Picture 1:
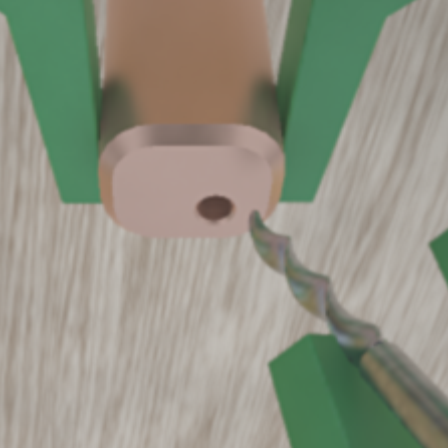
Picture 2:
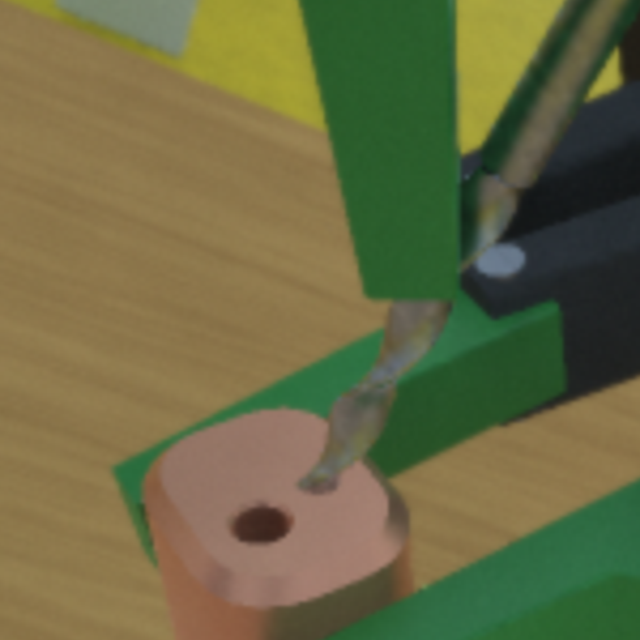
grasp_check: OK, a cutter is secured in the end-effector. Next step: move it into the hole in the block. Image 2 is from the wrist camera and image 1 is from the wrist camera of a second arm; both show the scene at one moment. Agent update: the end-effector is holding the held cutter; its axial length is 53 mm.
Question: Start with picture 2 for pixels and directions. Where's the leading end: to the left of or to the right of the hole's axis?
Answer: Right
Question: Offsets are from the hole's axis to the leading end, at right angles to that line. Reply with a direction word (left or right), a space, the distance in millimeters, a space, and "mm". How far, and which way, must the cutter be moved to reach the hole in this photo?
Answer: left 4.6 mm
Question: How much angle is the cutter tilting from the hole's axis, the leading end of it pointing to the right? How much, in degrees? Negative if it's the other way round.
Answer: -27
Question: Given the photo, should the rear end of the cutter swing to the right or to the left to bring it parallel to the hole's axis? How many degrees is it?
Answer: 27° left
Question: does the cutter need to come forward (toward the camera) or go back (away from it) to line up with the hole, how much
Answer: back, 2.7 mm
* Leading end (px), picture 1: [255, 225]
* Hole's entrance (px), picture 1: [215, 210]
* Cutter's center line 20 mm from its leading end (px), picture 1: [330, 307]
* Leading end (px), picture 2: [317, 485]
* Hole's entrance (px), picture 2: [260, 521]
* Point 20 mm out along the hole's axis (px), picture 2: [227, 304]
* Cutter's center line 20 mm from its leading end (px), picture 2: [436, 283]
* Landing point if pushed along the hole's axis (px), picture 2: [323, 538]
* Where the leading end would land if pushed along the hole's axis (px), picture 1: [251, 190]
